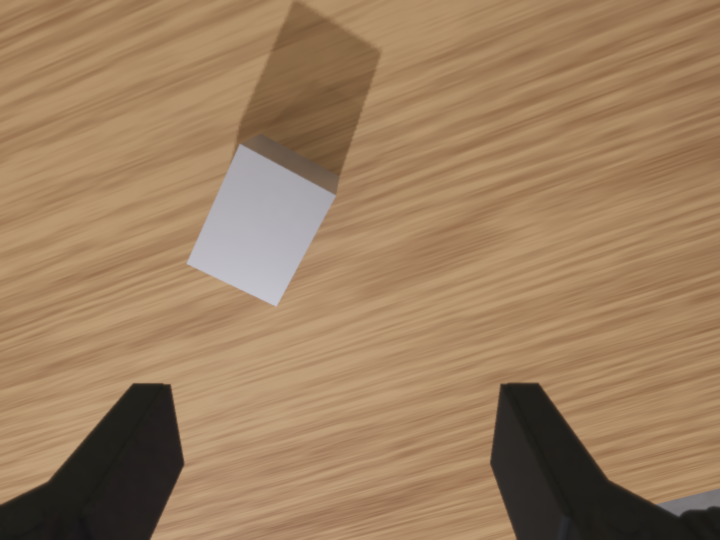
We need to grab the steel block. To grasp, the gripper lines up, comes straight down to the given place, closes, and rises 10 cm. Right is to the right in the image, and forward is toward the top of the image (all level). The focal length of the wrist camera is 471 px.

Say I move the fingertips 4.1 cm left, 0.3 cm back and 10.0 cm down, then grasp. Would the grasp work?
No
